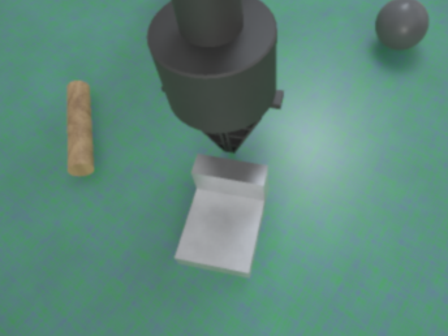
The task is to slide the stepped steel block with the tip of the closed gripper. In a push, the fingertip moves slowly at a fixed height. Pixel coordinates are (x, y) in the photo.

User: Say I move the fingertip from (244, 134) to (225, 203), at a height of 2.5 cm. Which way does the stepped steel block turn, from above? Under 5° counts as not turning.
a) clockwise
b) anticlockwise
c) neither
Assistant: c

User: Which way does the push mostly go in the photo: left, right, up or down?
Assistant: down
